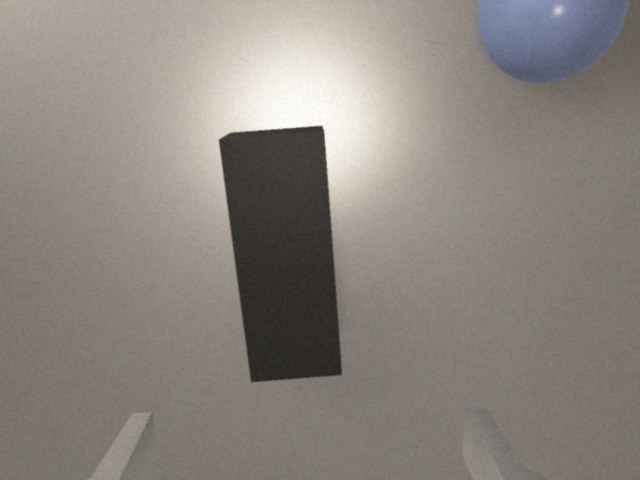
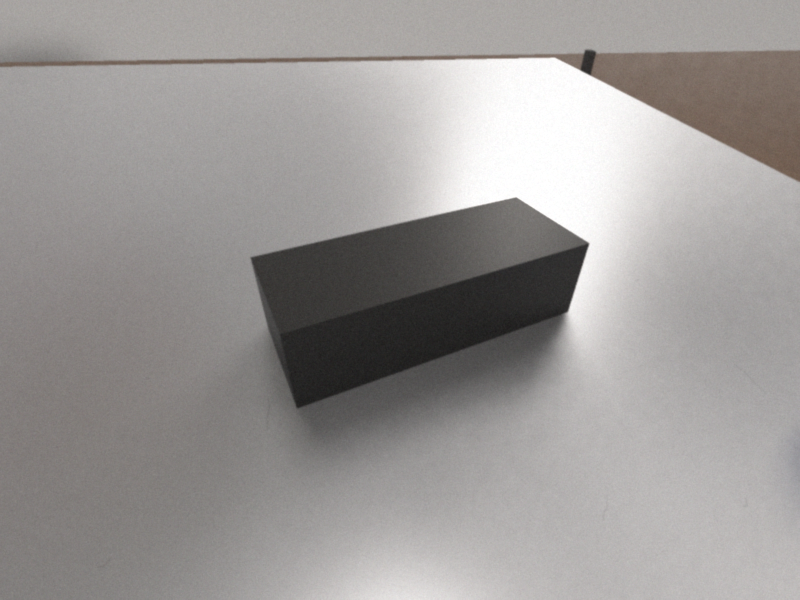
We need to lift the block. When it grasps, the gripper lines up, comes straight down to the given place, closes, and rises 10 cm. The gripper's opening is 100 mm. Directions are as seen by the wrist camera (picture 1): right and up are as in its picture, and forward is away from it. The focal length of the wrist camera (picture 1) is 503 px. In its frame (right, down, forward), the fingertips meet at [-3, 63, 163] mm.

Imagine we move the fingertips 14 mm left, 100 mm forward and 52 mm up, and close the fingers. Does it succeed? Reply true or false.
true

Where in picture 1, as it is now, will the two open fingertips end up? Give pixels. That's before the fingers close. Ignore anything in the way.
[190, 261] and [382, 259]
